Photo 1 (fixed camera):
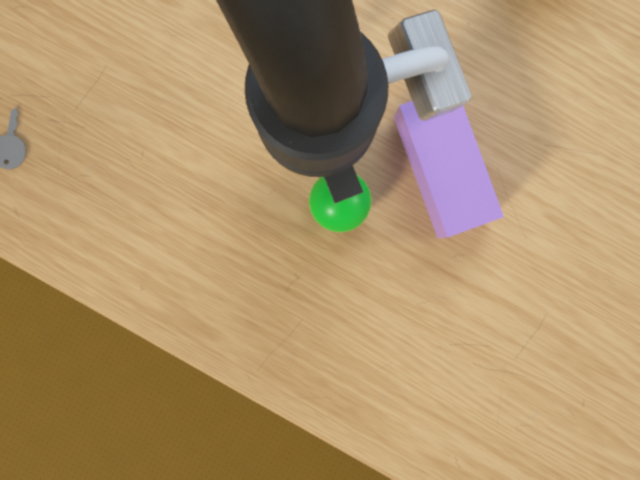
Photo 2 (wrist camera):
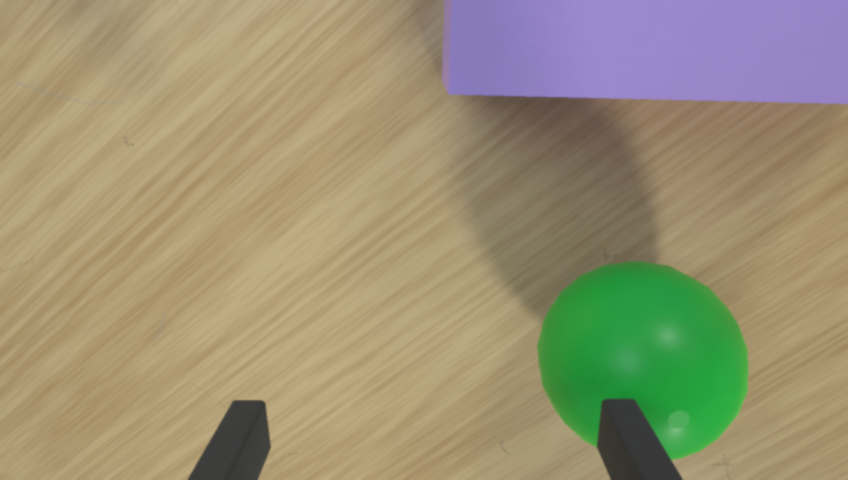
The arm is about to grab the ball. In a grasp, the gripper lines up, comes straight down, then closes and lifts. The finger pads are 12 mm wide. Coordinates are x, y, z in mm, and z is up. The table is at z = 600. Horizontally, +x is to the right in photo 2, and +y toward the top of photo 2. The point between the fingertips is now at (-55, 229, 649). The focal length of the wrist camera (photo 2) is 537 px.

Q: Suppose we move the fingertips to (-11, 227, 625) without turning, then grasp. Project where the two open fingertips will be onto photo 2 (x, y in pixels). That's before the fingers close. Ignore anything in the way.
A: (484, 366) and (755, 365)

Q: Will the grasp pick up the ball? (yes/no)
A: yes
